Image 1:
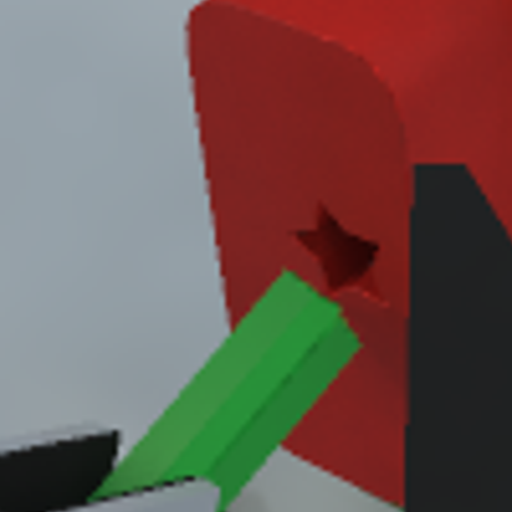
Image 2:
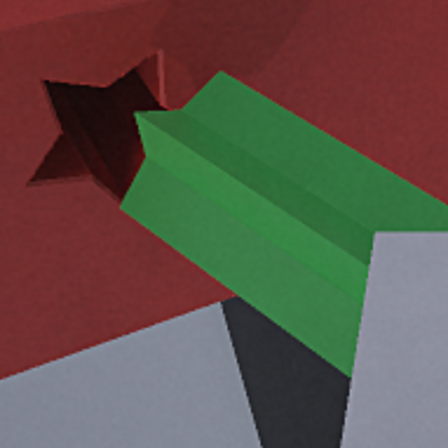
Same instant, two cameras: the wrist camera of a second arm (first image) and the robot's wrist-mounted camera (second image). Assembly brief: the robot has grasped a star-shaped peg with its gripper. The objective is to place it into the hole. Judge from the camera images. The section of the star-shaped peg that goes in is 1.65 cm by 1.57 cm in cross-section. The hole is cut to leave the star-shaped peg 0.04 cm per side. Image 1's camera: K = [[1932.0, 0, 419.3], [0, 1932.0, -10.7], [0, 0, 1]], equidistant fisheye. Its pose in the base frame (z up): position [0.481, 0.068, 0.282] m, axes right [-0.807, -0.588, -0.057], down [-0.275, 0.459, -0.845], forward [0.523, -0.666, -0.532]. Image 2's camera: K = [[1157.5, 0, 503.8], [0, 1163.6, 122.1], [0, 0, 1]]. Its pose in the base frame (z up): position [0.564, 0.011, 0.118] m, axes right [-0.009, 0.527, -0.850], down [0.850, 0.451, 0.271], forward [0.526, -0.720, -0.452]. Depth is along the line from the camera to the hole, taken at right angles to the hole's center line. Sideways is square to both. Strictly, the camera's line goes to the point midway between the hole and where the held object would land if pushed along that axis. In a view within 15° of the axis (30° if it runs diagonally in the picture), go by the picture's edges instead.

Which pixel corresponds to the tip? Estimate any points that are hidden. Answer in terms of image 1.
[319, 303]

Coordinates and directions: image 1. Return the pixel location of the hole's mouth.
[340, 257]

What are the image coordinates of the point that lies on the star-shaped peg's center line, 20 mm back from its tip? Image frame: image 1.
[233, 405]

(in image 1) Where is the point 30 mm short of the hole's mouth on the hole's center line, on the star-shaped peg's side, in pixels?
[207, 374]

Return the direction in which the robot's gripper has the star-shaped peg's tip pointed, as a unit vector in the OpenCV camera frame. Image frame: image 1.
[0.60, -0.68, 0.42]

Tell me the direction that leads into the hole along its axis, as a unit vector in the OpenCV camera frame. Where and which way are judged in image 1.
[0.59, -0.46, 0.67]

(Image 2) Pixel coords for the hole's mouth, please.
[116, 133]

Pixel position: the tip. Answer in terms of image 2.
[181, 145]

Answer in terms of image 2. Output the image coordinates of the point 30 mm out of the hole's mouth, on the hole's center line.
[218, 297]

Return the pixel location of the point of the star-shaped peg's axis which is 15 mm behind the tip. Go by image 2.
[280, 212]

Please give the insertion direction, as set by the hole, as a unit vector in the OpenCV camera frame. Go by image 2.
[-0.53, -0.45, 0.72]

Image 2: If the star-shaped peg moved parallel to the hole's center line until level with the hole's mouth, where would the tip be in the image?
[163, 120]

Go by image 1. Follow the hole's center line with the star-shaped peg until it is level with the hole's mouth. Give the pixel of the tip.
[342, 282]

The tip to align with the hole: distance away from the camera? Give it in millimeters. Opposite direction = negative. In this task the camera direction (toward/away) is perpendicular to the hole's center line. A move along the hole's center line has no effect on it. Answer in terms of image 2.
-1.6

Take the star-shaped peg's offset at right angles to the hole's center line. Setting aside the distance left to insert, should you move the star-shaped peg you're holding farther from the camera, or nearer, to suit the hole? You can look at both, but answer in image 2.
Nearer

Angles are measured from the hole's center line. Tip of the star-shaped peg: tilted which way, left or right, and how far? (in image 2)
16.0° to the left

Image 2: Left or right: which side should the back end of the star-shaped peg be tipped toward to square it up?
Left

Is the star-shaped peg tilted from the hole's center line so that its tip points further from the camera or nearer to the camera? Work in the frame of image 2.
nearer

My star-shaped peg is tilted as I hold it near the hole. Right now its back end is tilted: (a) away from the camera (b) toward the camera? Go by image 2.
a

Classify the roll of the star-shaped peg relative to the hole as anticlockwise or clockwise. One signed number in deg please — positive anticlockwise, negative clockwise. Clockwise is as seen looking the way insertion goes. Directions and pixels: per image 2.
0.0

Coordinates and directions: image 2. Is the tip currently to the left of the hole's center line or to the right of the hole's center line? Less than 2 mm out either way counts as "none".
right
